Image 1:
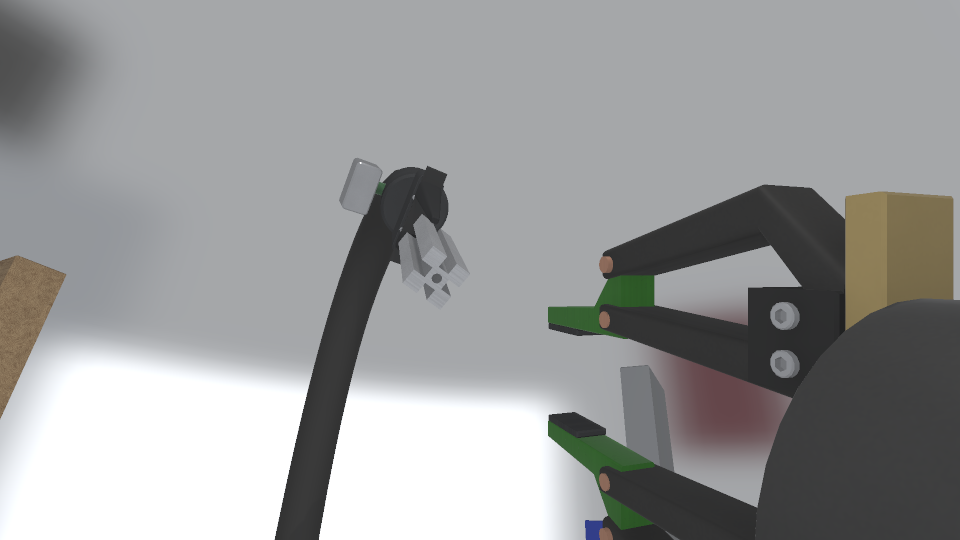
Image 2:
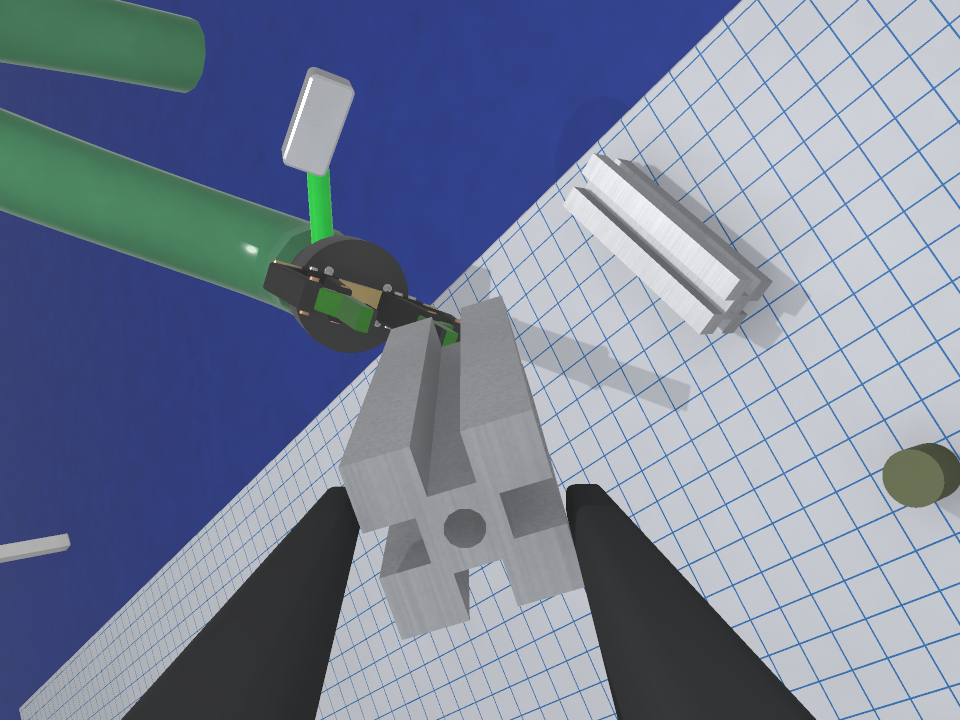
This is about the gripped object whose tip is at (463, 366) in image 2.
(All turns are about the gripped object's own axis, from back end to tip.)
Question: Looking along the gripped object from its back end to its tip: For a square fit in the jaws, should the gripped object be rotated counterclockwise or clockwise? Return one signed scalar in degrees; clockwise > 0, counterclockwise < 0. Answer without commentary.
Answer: 17
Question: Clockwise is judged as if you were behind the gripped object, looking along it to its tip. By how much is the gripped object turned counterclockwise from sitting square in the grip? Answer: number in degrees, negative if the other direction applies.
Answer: 17
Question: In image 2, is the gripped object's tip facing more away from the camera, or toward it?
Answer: away
